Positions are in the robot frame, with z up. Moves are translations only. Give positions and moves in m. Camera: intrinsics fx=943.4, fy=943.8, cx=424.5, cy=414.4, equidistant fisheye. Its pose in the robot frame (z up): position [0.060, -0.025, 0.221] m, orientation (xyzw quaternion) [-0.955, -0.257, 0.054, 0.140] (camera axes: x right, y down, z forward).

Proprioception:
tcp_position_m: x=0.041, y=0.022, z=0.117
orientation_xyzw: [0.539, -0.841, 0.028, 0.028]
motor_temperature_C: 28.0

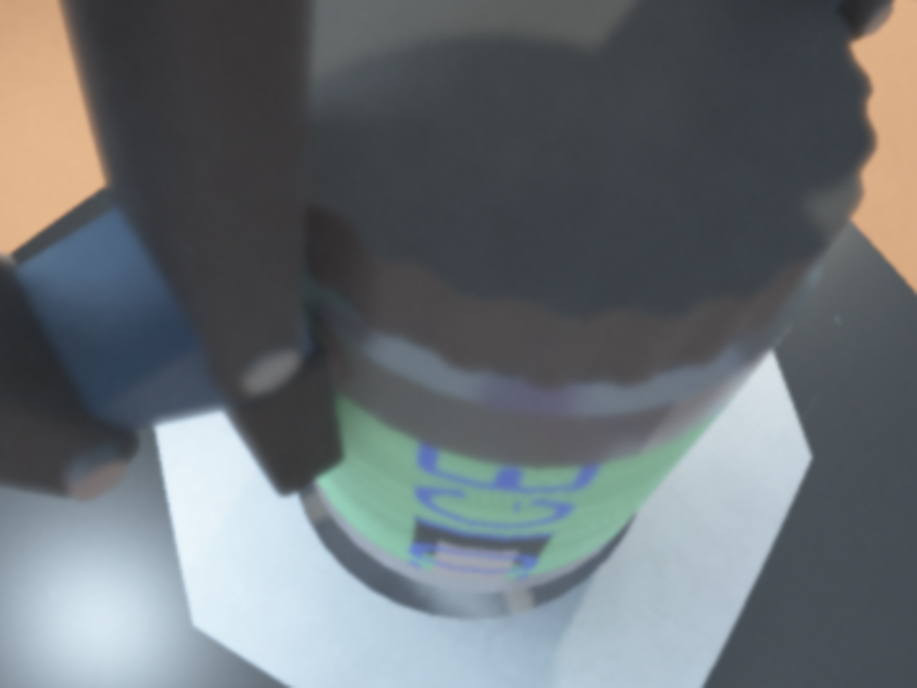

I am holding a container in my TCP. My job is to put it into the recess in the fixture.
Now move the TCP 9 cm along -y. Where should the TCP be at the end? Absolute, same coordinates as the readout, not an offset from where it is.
x=0.041, y=-0.068, z=0.117
